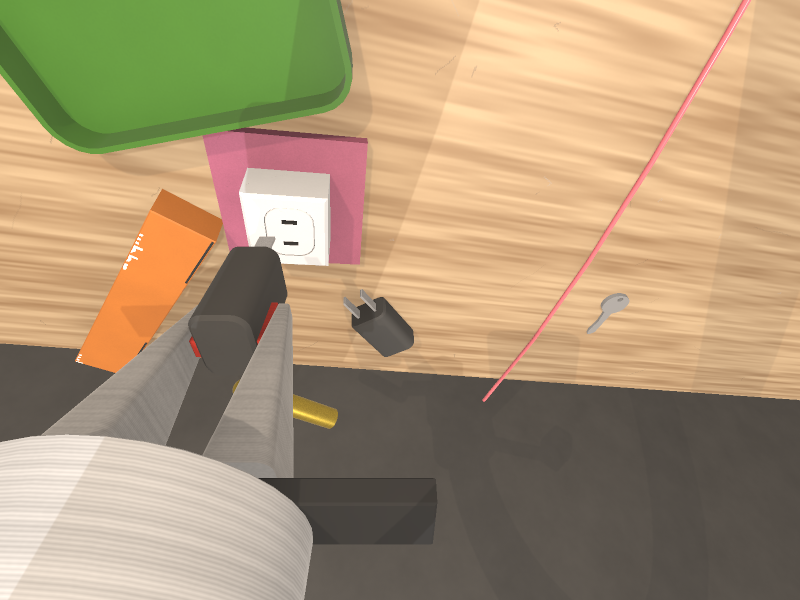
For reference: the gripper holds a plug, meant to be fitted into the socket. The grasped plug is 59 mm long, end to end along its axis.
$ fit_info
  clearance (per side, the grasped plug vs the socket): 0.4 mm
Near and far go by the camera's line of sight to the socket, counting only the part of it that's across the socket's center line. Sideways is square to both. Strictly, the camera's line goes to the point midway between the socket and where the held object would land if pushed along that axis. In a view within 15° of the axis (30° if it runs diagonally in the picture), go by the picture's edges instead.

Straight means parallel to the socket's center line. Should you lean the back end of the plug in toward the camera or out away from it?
away
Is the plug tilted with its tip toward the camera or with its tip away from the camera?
It's tilted 7° with its tip away from the camera.
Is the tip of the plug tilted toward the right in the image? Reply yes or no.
yes
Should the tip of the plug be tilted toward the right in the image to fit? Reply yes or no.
no
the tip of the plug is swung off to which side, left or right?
right
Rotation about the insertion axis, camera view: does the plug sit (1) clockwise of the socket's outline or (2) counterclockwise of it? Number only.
2
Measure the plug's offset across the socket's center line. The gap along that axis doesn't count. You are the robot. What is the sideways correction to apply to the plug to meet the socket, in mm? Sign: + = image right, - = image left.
+6.7 mm
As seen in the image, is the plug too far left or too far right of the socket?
Too far left
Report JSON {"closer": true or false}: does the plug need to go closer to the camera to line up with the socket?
{"closer": false}
